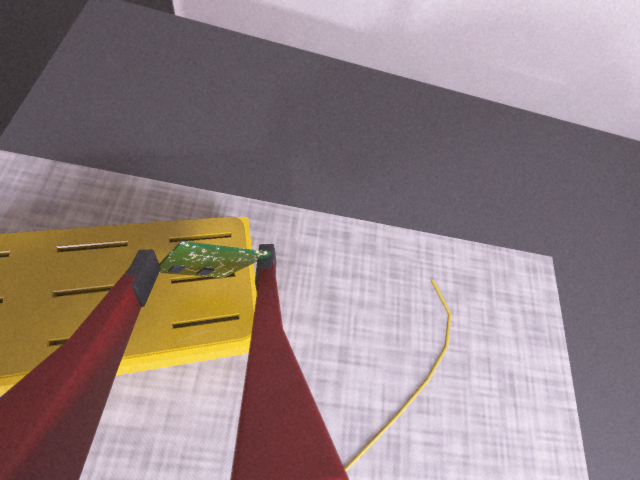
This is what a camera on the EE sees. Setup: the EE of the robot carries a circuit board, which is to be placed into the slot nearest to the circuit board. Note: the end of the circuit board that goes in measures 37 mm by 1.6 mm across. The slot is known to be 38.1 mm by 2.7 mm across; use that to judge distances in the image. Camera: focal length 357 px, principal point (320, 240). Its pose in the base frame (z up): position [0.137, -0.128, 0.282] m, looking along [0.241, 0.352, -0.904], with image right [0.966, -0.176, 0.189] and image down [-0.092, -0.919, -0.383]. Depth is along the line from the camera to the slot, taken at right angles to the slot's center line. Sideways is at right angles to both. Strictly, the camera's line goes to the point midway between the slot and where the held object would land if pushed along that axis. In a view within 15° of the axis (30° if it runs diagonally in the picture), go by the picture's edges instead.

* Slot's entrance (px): (203, 277)
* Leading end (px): (190, 274)
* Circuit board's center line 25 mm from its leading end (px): (202, 265)
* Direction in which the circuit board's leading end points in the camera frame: [-0.54, 0.24, 0.81]
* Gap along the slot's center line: 27.2 mm
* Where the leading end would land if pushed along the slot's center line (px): (196, 287)

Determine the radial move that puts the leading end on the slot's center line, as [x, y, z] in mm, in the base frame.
[4.5, 5.7, 0.0]

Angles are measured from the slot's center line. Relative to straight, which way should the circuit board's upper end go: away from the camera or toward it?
Its upper end should go away from the camera.

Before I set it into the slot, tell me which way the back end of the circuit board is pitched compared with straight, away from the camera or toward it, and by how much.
Toward the camera by 15.5°

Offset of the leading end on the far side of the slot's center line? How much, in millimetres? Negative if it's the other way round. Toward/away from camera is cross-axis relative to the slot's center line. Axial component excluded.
-4.1

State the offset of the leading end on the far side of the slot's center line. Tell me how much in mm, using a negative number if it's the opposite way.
-4.1

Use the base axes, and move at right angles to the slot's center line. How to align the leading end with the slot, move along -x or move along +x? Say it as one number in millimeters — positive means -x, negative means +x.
-4.5

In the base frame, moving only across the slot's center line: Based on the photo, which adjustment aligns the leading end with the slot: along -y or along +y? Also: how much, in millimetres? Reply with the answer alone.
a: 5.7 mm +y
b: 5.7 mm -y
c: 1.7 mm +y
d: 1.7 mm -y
a

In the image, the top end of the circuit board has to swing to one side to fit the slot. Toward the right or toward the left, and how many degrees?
Toward the left, 16.7°

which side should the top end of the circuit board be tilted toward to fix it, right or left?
left

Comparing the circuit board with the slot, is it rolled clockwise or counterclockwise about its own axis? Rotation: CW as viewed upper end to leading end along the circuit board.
Clockwise

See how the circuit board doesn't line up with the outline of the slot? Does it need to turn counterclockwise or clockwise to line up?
counterclockwise

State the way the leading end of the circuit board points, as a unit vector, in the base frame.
[-0.35, 0.16, -0.92]
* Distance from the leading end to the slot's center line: 7.3 mm
